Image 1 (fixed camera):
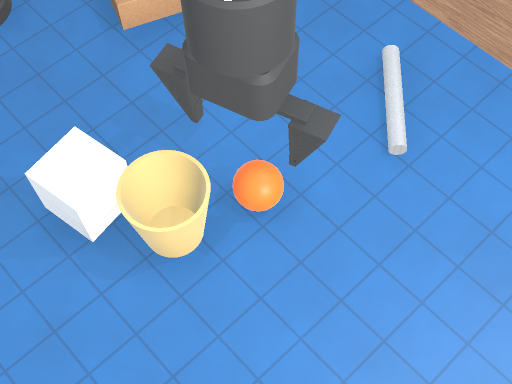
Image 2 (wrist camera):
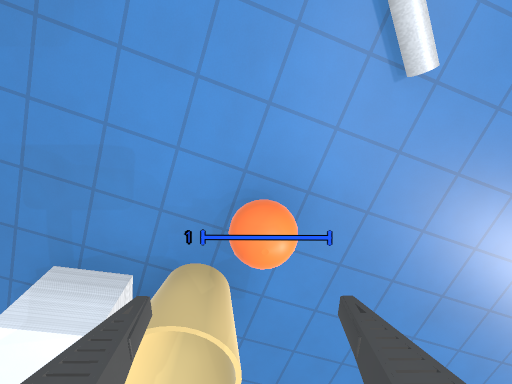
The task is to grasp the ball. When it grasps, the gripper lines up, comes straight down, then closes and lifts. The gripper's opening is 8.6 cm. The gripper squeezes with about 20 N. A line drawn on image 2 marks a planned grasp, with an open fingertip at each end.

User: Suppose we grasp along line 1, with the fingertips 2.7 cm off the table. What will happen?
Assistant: It's held firmly, and lifts cleanly.
